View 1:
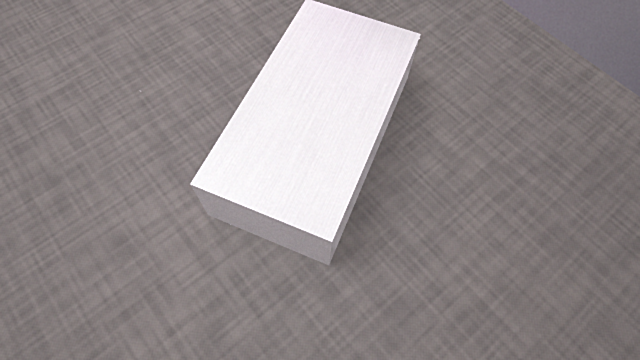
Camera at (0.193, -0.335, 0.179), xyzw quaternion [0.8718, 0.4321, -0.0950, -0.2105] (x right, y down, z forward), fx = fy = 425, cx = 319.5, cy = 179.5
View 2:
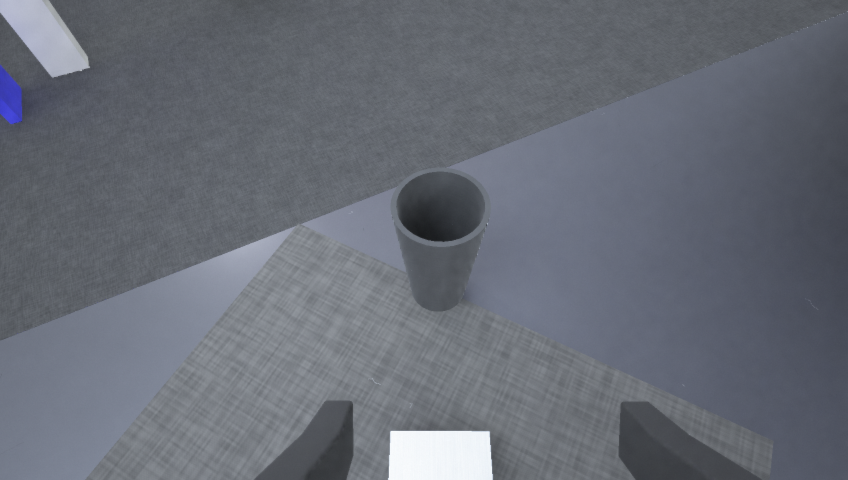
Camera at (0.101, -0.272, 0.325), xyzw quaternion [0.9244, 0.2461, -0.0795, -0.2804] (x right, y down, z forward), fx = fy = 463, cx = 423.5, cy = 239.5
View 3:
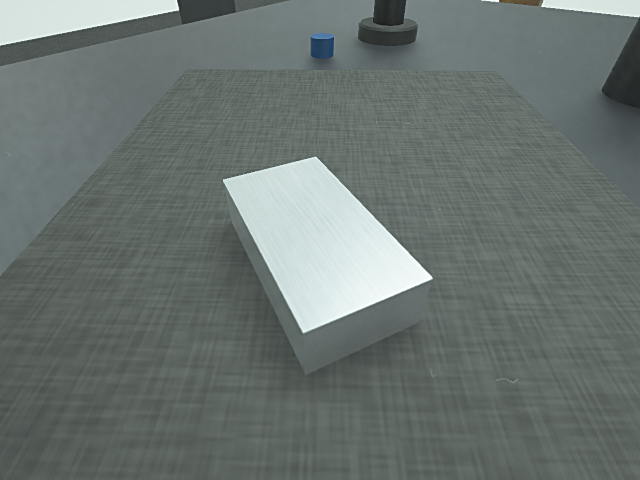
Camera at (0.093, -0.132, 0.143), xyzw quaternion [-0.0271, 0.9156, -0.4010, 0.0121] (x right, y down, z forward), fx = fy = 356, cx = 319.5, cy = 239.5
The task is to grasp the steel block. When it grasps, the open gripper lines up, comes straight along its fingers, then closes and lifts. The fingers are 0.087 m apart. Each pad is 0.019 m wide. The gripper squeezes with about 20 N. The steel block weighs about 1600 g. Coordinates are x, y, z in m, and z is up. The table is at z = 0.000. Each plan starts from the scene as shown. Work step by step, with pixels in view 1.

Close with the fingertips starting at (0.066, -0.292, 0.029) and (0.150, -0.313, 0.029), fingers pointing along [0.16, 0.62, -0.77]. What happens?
Open fingertips: (217, 75) and (287, 247)
Their height above the table: 0.029 m
Way in: clear.
The fingers overlap it by 0.011 m from their tips.
They meet a corner or a slope.
That's too steep for friction to hold.
Answer: It slips out of the fingers as they lift.

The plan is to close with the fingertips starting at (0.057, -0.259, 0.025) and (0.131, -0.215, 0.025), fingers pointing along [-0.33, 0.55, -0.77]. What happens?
Open fingertips: (267, 37) and (440, 93)
Their height above the table: 0.025 m
Way in: clear.
The fingers overlap it by 0.017 m from their tips.
Width at the pads: 0.059 m
Once gripped, the pads press on it head-on.
Weight: about 1600 g
Center of mass: (316, 122)
That's more twist than the pads can resist.
Answer: It swings in the fingers, since they grip too far from its center of mass.
